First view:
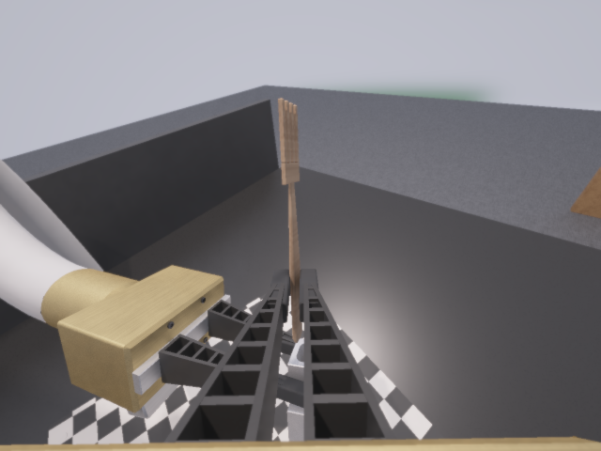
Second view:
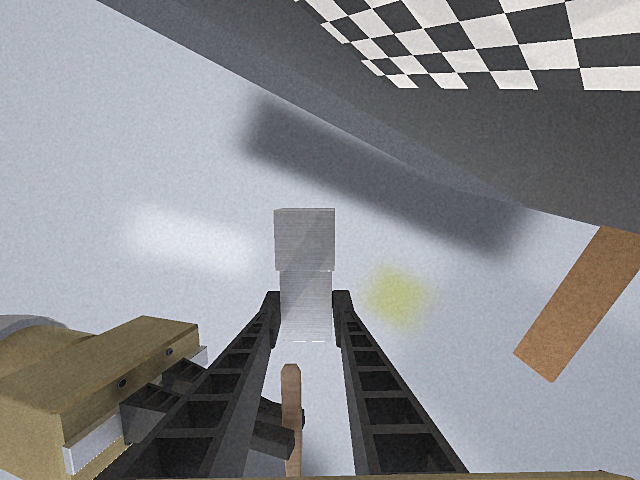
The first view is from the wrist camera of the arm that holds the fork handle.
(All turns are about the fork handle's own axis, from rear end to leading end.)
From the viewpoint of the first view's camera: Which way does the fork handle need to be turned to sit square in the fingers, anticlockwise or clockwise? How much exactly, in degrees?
Anticlockwise, 20°
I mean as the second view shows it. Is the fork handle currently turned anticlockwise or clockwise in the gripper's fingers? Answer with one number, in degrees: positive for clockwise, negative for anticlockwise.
-20
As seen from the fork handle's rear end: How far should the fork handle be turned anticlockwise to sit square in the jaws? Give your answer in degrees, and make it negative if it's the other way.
20
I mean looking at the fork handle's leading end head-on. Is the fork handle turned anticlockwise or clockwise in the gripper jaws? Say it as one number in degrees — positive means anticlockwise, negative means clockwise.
20
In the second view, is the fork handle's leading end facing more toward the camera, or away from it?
Toward
